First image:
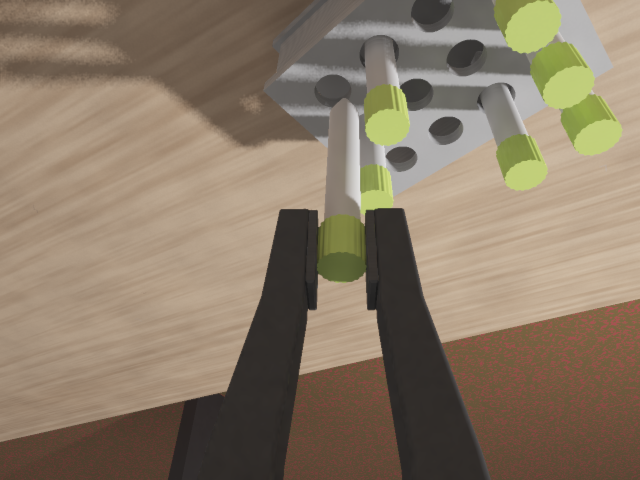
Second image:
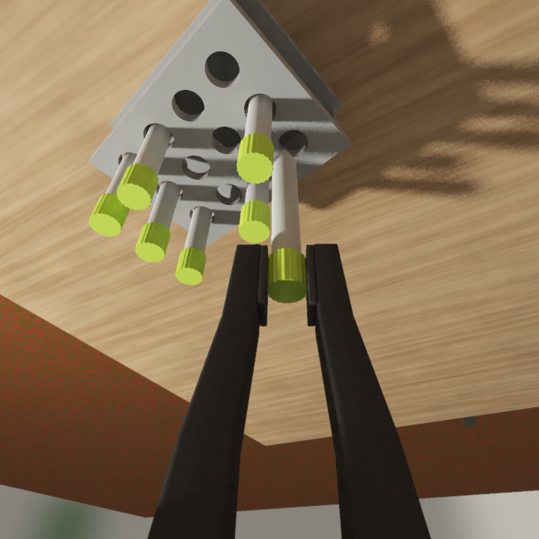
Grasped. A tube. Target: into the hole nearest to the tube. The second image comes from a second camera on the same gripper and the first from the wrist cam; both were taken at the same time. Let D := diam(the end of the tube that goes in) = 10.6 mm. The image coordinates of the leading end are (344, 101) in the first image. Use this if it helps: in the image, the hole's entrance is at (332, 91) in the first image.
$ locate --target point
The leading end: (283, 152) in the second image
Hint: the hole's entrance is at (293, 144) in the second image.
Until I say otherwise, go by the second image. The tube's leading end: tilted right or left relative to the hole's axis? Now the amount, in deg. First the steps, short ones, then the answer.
Leading end at (283, 152)
50 mm back along its center line: (285, 227)
If it were straight, that would be at (283, 226)
The difference has a component of 2.1 px right
At about 2.69 px/mm, that's 2.1 / 2.69 = 0.8 mm
Its tail end leans asin(0.8 / 50) = 1° that way, so its leading end points left
Final answer: left, 1 degree

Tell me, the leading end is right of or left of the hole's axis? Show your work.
Leading end at (283, 152), hole at (293, 144)
Gap along the axis ≈ 6.8 mm
Pushed straight in, it lands at (283, 144)
Its miss has a component of 9.2 px left
Scale that way ≈ 2.13 px/mm
Offset = 9.2 / 2.13 = 4.3 mm
Final answer: left

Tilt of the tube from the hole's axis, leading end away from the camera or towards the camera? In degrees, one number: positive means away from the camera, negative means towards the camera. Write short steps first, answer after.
Leading end at (283, 152)
50 mm back along its center line: (285, 227)
If it were straight, that would be at (283, 226)
The difference has a component of 1.5 px away from the camera
At about 1.99 px/mm, that's 1.5 / 1.99 = 0.8 mm
Its tail end leans asin(0.8 / 50) = 1° that way, so its leading end points towards the camera
Final answer: -1
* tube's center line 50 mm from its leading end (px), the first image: (342, 191)
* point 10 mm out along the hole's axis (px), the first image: (332, 106)
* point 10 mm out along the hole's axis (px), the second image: (293, 155)
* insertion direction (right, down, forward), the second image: [0.03, -0.75, 0.66]
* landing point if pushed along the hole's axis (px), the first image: (344, 91)
